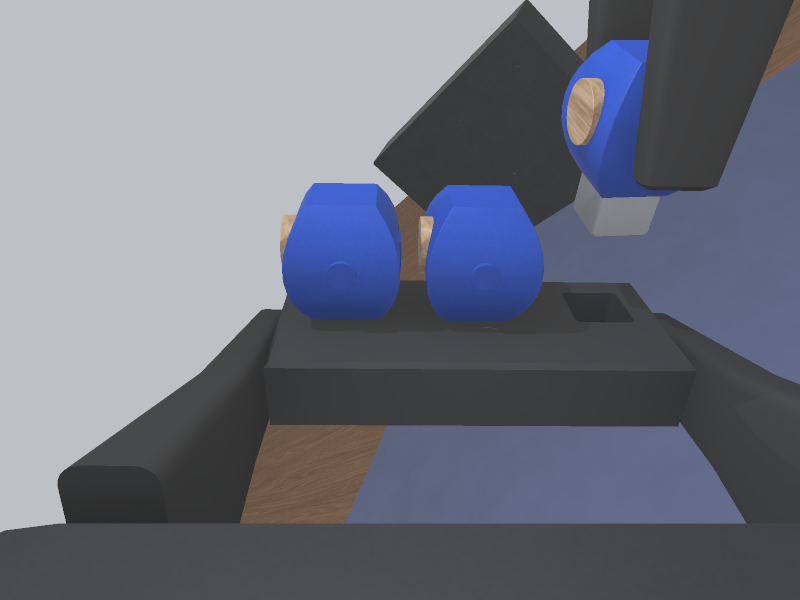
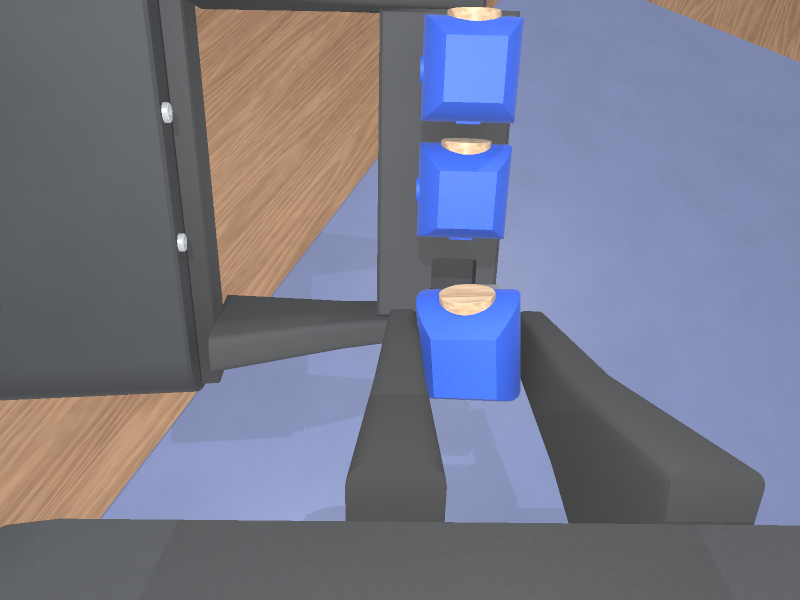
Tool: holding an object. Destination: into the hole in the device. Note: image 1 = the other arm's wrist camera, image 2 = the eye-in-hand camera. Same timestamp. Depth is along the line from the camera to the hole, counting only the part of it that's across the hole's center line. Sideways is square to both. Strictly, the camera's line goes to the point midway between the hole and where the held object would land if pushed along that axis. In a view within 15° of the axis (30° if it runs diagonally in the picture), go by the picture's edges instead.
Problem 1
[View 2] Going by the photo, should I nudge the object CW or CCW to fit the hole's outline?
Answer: Nudge it 6° CW.
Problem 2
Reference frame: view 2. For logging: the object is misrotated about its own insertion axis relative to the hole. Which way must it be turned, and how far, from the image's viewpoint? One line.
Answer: clockwise 6 degrees
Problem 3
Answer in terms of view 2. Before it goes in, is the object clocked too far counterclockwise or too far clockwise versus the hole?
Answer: counterclockwise
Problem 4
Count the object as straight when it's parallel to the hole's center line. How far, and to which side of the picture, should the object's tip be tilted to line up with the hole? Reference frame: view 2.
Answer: 10° to the left
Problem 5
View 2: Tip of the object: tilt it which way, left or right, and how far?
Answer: 10° to the left
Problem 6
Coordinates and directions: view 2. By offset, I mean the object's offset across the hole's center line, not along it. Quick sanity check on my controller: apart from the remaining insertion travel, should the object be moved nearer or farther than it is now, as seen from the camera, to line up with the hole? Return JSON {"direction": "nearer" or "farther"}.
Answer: {"direction": "nearer"}
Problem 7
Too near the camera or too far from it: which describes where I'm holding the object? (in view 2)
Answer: Too far from it.
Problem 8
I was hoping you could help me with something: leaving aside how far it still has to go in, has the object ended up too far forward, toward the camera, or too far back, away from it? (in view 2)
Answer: back
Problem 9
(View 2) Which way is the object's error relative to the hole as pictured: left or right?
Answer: Right
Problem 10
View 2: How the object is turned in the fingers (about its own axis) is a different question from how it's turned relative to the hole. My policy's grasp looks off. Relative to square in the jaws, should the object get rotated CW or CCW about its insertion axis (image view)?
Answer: CW
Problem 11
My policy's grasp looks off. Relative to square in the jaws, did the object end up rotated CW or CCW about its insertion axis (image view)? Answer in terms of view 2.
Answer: CCW
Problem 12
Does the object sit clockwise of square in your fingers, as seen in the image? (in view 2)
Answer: No
